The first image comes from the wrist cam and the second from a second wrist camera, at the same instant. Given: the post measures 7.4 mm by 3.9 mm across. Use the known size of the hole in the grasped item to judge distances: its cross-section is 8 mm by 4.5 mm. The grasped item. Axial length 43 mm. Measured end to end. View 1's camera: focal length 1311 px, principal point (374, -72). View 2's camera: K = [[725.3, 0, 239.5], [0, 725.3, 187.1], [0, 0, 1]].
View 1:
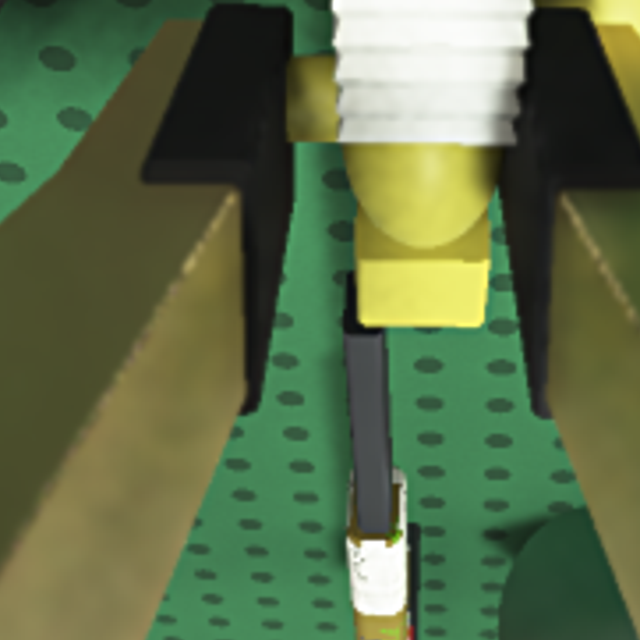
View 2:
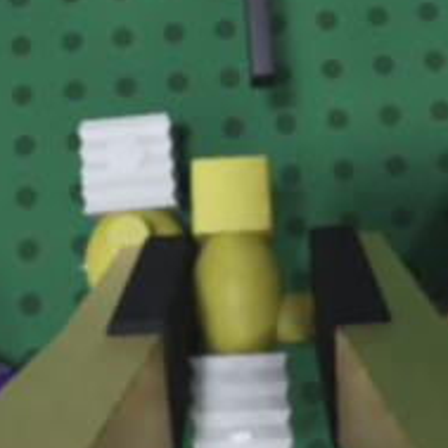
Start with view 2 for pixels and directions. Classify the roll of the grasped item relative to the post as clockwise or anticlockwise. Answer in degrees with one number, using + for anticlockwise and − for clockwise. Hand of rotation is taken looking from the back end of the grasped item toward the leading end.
+2

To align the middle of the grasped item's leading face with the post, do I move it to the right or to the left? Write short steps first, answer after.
Leading end at (232, 169), post at (262, 81)
Gap along the axis ≈ 14.8 mm
Pushed straight on, it lands at (225, 75)
Its miss has a component of 36.6 px to the left
Scale that way ≈ 6.37 px/mm
Offset = 36.6 / 6.37 = 5.7 mm
Answer: Right

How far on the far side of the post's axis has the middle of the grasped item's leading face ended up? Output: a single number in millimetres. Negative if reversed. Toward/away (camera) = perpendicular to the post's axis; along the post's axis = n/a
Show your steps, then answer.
View 2: leading end at (232, 169), post at (262, 81)
View 1: leading end at (420, 253), post at (364, 302)
Let g be the gap along the axis, d the offset away from view 2's camera, and s the offset to the right in view 2
s ≈ -5.8 mm
In view 2 it looks 12.7 mm out along the axis: 0.95 g + 0.3 d + 0.01 s = 12.7
In view 1 it looks 3.9 mm out along the axis: 0.55 g + 0.83 d + 0.08 s = 3.9
Solving: g = 14.9 mm, d = -4.6 mm
Answer: -4.6

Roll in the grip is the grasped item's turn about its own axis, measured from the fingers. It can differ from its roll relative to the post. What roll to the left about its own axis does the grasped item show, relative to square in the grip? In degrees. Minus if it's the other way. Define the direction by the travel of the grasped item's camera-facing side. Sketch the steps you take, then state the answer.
Across its leading end, its midline runs from (196, 171) to (268, 167)
Square in the fingers, that would run from (196, 171) to (268, 167)
So it's rolled about 0°
Answer: 0

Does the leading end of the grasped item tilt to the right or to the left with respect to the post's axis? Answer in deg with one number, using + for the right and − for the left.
+1

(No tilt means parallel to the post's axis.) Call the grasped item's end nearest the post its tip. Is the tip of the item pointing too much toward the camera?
No
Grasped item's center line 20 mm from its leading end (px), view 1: (424, 117)
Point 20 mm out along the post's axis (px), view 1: (356, 175)
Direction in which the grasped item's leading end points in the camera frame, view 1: [0.01, 0.71, 0.70]
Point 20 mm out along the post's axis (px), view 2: (272, 205)
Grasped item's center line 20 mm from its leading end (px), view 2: (238, 303)
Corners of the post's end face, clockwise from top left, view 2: (250, 75), (276, 73), (274, 87), (250, 89)
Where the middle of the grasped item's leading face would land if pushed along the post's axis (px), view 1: (420, 344)
